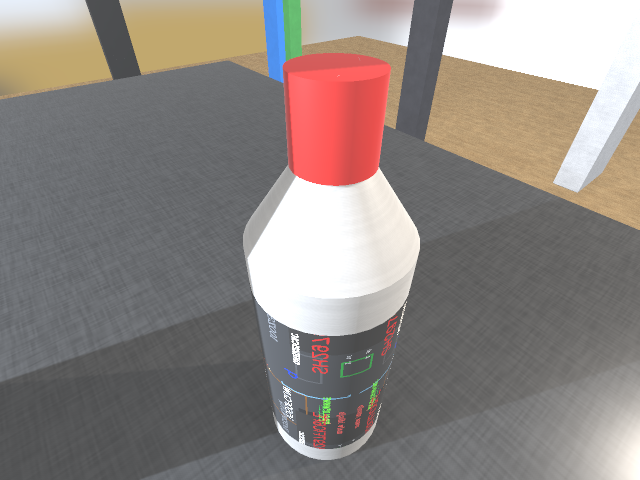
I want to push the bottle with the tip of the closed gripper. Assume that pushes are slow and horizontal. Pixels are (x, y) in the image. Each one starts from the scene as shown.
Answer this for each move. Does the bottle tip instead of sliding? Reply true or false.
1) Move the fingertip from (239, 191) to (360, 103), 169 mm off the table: true
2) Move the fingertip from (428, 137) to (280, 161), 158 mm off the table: true
